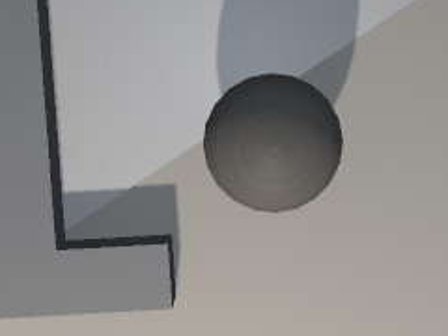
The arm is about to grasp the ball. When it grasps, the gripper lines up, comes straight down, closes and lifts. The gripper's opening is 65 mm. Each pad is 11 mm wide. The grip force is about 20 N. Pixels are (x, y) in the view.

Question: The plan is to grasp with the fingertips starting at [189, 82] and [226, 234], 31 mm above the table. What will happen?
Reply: It slips out as the fingers close.
